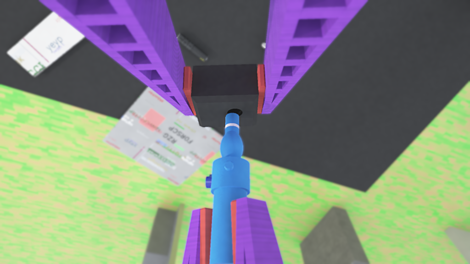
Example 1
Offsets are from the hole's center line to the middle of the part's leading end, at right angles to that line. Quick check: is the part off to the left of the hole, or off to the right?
It's off to the left.
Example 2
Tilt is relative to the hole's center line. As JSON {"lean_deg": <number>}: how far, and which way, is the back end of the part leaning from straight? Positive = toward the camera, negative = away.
{"lean_deg": 2}
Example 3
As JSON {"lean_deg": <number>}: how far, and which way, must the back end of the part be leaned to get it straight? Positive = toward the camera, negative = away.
{"lean_deg": -2}
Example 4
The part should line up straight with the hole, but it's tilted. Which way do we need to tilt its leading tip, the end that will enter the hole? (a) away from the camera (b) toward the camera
b
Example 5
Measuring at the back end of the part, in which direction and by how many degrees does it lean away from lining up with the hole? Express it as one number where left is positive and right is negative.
+2°
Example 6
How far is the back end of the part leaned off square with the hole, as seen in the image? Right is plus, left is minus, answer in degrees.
-2°
